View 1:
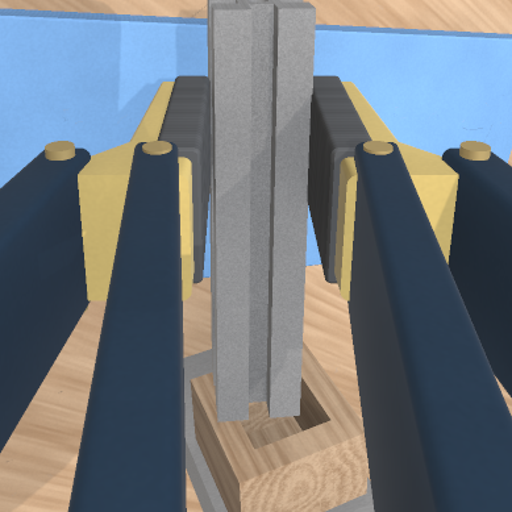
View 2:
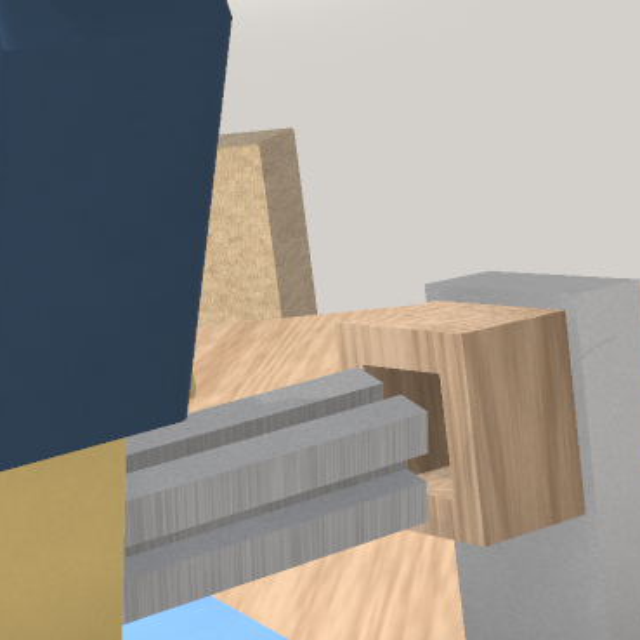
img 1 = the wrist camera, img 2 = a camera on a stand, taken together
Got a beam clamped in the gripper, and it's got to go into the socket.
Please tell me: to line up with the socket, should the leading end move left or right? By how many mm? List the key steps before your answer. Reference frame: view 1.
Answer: Leading end at (253, 389), socket at (275, 404)
Gap along the axis ≈ 7.7 mm
Pushed straight in, it lands at (254, 412)
Its miss has a component of 20.9 px left
Scale that way ≈ 3.81 px/mm
Offset = 20.9 / 3.81 = 5.5 mm
Answer: right, 5.5 mm

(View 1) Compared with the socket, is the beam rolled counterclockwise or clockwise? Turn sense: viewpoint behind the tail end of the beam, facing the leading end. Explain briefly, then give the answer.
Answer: Across its leading end, its midline runs from (214, 392) to (292, 386)
Matched to the socket, that would run from (217, 400) to (288, 379)
So it's rolled about 16° clockwise
Answer: clockwise

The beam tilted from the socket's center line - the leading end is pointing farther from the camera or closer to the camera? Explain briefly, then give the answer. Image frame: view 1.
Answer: If it were straight, the beam would be seen about 45° from end-on
It's seen about 49° from end-on
Its tail end leans 49 - 45 = 4° farther from the camera, so its leading end points closer to the camera
Answer: closer

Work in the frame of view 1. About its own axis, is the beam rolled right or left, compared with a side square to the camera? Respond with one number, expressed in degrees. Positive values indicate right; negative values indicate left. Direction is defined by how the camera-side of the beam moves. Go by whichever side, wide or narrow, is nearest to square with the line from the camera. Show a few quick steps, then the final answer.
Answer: Across its leading end, its midline runs from (214, 392) to (292, 386)
Square to the camera, that would run from (214, 388) to (292, 390)
So it's rolled about 8° right
Answer: 8

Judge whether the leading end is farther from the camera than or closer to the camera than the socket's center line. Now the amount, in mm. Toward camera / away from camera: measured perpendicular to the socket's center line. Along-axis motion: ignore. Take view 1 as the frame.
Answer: closer, 2.5 mm

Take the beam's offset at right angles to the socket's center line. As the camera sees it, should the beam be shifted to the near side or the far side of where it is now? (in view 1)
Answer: the far side

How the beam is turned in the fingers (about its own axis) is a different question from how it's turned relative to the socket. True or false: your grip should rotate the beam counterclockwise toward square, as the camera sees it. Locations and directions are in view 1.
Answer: False

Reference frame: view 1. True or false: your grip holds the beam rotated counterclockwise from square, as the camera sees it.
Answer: True

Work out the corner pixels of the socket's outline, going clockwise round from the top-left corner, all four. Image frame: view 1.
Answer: (222, 389), (293, 364), (331, 420), (254, 449)

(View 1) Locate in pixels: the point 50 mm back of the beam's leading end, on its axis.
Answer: (255, 215)

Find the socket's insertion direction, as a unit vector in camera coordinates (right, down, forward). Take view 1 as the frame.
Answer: [0.04, 0.92, 0.40]

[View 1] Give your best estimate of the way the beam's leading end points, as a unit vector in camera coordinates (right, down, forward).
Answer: [0.00, 0.94, 0.33]

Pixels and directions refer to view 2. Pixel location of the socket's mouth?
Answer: (407, 431)

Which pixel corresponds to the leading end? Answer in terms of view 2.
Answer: (392, 444)

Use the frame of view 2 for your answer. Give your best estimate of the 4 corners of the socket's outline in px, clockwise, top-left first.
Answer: (362, 364), (439, 373), (454, 500), (377, 486)

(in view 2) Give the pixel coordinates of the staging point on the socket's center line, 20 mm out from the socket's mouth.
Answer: (308, 457)

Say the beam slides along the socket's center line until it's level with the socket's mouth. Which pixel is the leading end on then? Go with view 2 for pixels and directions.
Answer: (429, 434)

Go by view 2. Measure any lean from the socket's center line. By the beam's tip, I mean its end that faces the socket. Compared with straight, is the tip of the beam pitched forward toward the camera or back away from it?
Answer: The tip is pitched forward toward the camera.

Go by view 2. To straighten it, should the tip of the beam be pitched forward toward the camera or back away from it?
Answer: The tip should be pitched back away from the camera.
